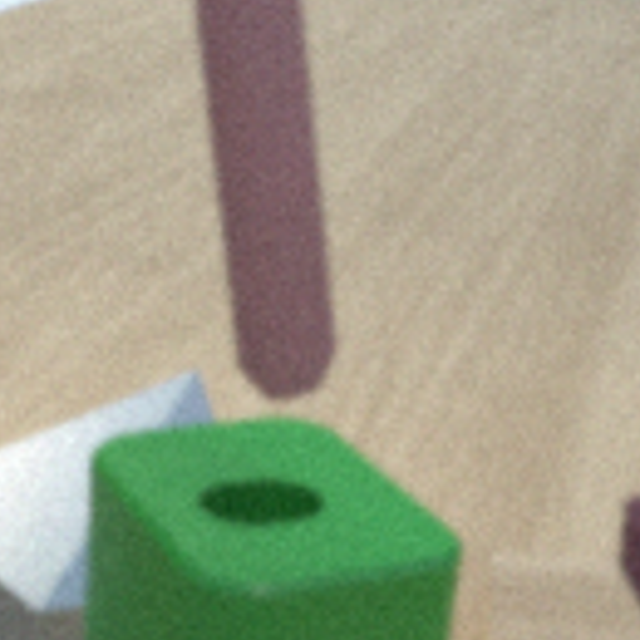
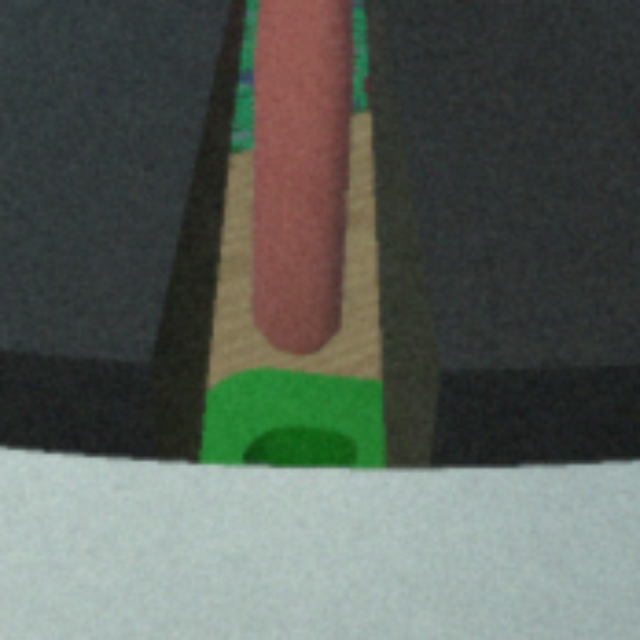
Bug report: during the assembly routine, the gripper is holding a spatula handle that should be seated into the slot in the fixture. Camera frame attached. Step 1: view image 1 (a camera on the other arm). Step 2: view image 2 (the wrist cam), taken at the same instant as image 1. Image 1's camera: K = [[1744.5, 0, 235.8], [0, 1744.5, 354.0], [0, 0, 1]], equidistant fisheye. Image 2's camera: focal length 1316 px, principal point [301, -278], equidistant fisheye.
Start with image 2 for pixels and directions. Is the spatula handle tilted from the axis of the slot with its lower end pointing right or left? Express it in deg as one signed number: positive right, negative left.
-8
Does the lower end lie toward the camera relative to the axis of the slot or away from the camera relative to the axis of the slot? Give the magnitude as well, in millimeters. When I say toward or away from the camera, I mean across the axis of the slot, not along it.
Away, 4.3 mm
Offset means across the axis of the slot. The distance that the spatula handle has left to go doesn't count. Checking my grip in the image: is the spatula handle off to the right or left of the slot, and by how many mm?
Right, 1.8 mm
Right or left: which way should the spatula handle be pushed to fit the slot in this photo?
It should be pushed to the left.
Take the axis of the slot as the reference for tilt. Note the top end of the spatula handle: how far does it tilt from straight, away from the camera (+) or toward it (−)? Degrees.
-7°
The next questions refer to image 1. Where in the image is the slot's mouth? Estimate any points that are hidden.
[261, 501]
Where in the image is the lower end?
[291, 390]
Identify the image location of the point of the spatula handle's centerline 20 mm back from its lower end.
[273, 224]
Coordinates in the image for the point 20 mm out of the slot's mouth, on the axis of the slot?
[274, 345]
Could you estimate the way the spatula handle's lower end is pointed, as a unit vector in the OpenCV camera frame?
[0.11, 0.92, 0.37]
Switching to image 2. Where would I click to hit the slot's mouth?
[300, 454]
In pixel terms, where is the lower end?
[296, 342]
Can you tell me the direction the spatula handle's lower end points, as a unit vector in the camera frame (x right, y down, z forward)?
[-0.02, 0.98, 0.22]
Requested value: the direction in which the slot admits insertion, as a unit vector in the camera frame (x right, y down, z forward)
[0.12, 0.99, 0.11]
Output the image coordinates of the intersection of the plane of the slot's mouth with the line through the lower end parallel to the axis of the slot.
[310, 434]
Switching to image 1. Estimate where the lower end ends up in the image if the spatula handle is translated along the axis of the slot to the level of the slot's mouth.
[280, 517]
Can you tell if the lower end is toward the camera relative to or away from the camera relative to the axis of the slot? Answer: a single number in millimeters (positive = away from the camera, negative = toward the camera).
-4.0
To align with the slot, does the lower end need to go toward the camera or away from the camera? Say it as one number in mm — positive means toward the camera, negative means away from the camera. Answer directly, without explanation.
-4.0
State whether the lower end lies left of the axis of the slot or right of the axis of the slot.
Right
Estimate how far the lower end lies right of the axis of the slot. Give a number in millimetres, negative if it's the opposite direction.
+2.3
